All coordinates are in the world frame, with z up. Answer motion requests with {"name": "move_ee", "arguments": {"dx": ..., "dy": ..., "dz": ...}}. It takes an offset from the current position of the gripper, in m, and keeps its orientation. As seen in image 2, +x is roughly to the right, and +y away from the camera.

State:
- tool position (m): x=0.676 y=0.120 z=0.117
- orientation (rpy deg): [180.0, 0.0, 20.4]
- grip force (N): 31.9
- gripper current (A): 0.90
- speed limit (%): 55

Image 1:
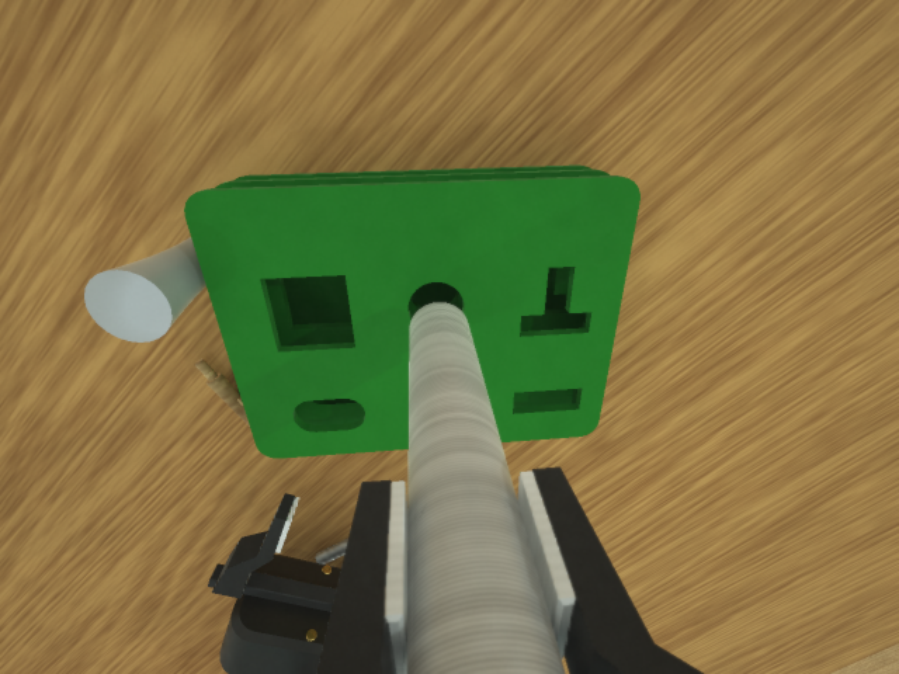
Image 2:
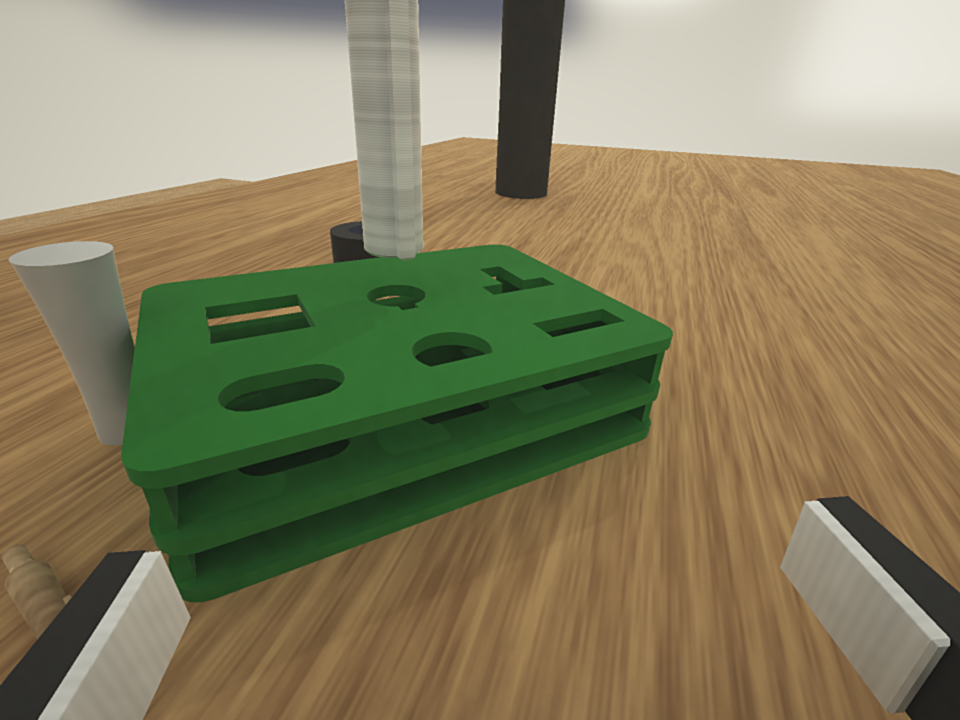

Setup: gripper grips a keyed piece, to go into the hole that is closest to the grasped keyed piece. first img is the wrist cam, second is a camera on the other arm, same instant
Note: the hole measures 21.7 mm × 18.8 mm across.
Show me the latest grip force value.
31.9 N
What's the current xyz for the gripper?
x=0.676 y=0.120 z=0.117
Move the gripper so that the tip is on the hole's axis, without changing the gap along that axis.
{"name": "move_ee", "arguments": {"dx": 0.000, "dy": 0.000, "dz": 0.000}}
